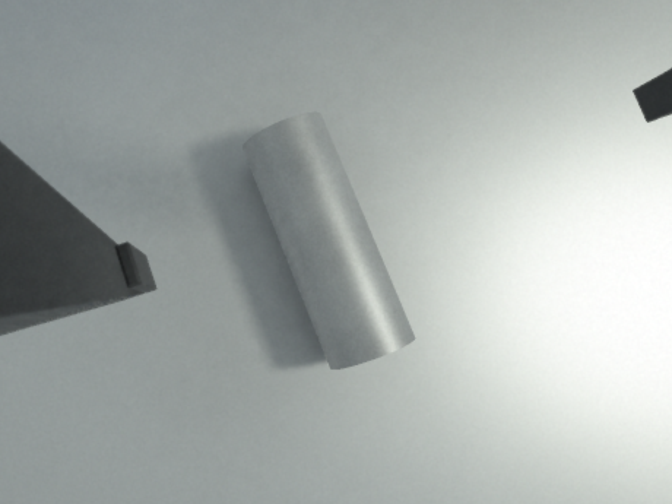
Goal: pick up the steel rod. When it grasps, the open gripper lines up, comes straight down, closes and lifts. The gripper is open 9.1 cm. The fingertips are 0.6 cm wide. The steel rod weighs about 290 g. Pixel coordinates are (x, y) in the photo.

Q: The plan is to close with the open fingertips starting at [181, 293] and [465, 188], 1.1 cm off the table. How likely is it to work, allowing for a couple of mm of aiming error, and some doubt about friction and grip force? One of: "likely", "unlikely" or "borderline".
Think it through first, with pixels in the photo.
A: Way in: clear.
The fingers overlap it by 1.5 cm from their tips.
Width at the pads: 2.5 cm
Once gripped, the pads press on it head-on.
Weight: about 290 g
Center of mass: [326, 240], 0.0 cm horizontally from the middle of where it's gripped
The pads can hold that.
Answer: likely
